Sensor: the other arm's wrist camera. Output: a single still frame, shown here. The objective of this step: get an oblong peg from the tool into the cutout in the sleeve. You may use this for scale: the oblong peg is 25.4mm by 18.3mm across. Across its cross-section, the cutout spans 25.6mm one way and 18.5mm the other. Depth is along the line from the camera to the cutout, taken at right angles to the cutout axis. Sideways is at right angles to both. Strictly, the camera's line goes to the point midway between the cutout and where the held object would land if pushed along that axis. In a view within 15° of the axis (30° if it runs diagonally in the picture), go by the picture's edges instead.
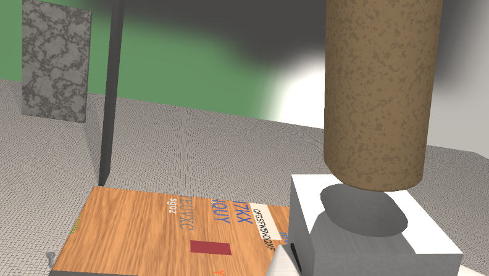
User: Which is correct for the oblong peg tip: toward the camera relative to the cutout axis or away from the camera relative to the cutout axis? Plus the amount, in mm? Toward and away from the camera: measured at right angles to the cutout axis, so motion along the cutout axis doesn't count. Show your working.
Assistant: Tip at (369, 168), cutout at (361, 206)
Gap along the axis ≈ 12.1 mm
Pushed straight in, it lands at (362, 214)
Its miss has a component of 7.9 px toward the camera
Scale that way ≈ 2.04 px/mm
Offset = 7.9 / 2.04 = 3.9 mm
Answer: Toward, 3.9 mm
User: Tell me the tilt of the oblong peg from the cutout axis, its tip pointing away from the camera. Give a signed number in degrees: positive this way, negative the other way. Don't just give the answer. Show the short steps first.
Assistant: If it were straight, the oblong peg would be seen about 67° from end-on
It's seen about 68° from end-on
Its back end leans 68 - 67 = 1° away from the camera, so its tip points toward the camera
Answer: -1
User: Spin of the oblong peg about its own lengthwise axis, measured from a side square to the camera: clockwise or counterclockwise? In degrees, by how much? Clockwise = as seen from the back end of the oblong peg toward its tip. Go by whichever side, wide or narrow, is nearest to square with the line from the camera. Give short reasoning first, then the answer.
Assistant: Across its tip, its midline runs from (331, 170) to (406, 165)
Square to the camera, that would run from (330, 165) to (410, 171)
So it's rolled about 21° counterclockwise
Answer: Counterclockwise, 21°
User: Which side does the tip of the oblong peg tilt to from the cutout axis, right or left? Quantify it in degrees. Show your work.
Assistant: Tip at (369, 168)
30 mm back along its center line: (377, 27)
If it were straight, that would be at (388, 27)
The difference has a component of 11.0 px left
At about 5.44 px/mm, that's 11.0 / 5.44 = 2.0 mm
Its back end leans asin(2.0 / 30) = 4° that way, so its tip points right
Answer: Right, 4°
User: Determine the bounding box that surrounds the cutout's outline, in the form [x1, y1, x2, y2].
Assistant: [320, 183, 408, 236]
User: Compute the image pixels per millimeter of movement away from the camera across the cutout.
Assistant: 2.0
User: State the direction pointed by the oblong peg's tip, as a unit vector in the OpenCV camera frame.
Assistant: [0.06, 0.94, 0.33]
